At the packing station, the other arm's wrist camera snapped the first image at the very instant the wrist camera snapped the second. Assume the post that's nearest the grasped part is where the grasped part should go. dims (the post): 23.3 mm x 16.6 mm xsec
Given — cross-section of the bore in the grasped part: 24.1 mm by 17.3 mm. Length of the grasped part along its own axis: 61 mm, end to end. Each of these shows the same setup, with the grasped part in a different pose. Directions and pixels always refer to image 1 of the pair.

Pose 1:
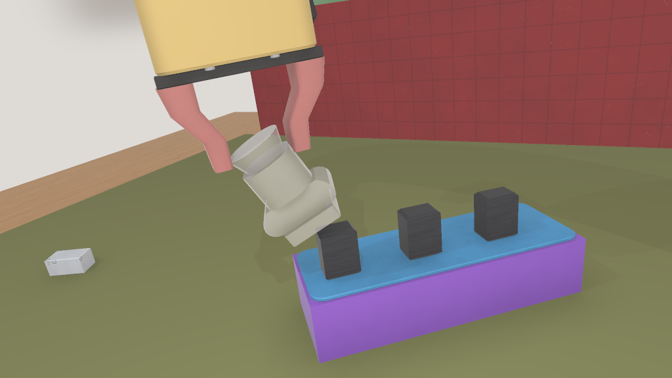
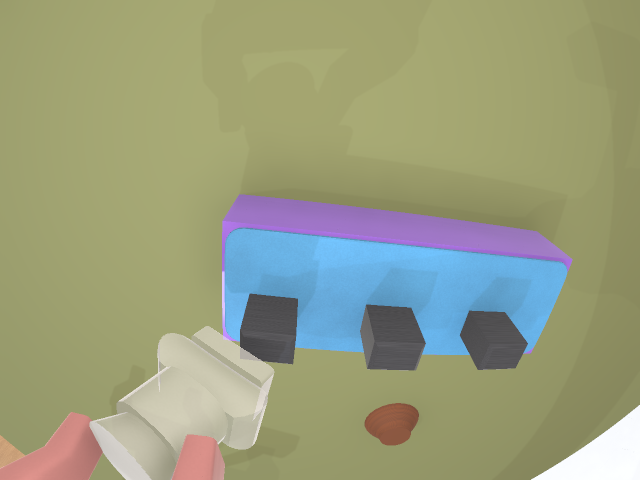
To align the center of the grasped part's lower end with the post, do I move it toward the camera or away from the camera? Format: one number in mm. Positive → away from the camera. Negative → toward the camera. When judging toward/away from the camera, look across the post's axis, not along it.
6.2

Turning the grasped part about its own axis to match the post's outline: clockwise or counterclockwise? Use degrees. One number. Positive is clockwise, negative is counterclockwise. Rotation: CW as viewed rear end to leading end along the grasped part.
-9

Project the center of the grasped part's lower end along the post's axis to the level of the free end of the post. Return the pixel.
(317, 234)

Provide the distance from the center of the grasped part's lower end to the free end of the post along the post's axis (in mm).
8.5

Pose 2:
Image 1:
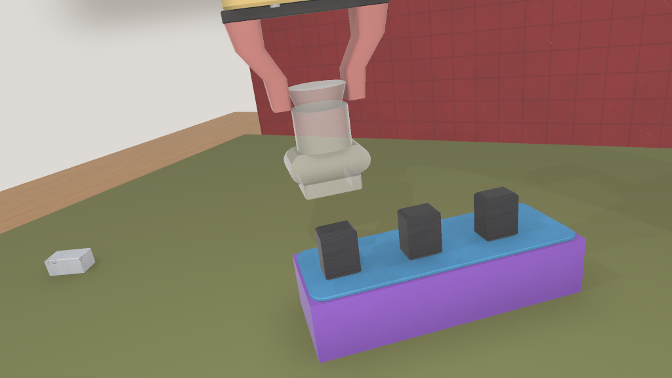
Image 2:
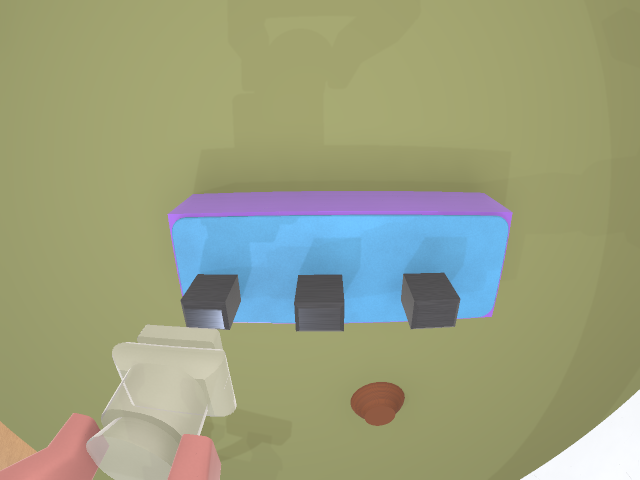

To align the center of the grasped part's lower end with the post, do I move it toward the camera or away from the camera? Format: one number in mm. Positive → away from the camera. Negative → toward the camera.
0.0

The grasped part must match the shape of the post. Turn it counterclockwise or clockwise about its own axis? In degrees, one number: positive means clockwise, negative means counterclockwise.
0

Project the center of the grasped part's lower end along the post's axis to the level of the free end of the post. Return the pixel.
(335, 227)

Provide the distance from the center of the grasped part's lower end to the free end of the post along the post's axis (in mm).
27.1
